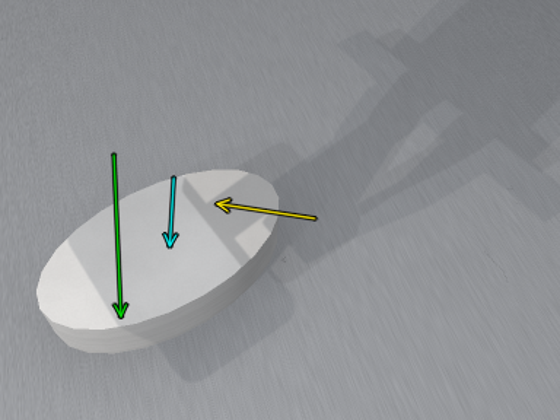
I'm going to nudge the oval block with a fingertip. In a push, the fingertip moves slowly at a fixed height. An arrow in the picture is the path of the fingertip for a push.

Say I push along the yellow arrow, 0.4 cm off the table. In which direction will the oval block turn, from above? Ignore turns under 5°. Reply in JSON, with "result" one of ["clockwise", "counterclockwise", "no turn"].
{"result": "counterclockwise"}
